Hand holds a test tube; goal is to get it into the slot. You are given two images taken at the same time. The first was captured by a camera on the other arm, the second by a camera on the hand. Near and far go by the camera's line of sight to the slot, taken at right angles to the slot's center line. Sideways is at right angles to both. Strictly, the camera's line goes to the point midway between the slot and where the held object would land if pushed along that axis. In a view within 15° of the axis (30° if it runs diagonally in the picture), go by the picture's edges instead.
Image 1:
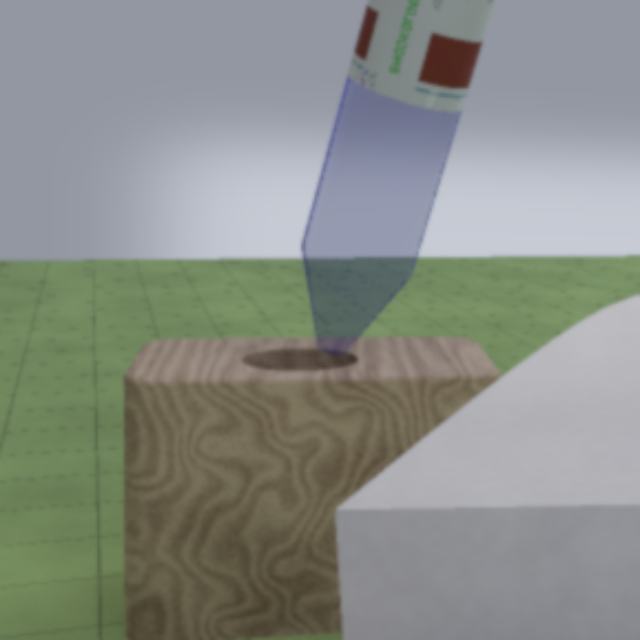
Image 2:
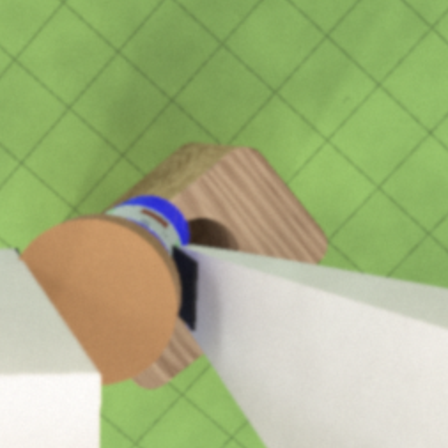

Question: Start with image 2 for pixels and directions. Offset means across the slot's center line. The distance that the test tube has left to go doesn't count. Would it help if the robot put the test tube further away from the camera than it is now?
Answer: Yes
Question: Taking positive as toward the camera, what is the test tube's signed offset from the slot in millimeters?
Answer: +20.5 mm
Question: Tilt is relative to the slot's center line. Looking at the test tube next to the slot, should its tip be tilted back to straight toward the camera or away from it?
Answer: Its tip should be tilted back toward the camera.
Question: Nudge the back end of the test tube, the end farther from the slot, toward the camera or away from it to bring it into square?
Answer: Away from it
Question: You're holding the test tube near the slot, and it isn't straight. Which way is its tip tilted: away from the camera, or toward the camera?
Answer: away
